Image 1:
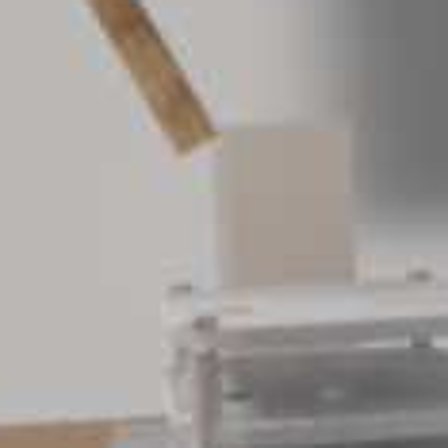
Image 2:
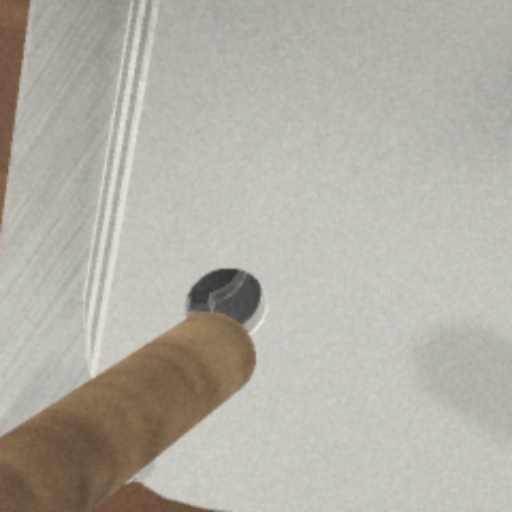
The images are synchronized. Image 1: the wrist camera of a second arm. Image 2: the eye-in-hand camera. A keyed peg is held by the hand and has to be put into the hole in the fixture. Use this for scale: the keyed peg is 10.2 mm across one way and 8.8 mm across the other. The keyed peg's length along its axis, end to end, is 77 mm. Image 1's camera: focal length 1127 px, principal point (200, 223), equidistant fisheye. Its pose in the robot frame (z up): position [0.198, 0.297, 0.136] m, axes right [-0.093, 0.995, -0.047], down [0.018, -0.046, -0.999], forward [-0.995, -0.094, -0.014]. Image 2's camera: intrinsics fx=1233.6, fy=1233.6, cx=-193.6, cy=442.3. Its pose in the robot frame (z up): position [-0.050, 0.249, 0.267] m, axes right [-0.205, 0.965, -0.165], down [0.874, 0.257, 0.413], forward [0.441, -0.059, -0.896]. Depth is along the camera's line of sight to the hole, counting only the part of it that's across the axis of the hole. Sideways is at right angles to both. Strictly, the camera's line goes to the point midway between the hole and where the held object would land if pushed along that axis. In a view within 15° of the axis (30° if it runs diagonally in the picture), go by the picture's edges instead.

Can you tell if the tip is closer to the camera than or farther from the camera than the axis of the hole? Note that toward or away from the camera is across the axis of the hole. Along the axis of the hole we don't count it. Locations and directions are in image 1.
farther
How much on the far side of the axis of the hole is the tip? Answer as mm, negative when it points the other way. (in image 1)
+3.7
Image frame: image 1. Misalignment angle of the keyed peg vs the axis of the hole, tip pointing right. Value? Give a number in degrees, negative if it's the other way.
+28
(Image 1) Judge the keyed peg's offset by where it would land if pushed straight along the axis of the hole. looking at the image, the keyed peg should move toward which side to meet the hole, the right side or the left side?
the right side
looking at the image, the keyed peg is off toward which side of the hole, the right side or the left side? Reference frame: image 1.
the left side
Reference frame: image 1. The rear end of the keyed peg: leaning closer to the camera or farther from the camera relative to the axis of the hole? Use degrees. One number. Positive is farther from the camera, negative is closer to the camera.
-3
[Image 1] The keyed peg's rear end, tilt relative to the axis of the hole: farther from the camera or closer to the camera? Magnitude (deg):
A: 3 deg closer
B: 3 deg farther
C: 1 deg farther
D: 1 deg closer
A
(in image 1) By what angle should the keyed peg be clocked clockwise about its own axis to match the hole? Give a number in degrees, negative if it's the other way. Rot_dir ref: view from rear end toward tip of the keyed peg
-21
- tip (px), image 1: (198, 146)
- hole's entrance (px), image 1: (242, 310)
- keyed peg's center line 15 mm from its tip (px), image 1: (158, 76)
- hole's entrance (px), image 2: (226, 305)
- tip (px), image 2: (211, 355)
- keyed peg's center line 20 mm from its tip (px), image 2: (127, 415)
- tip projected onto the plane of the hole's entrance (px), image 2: (179, 267)
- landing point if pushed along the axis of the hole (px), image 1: (206, 309)
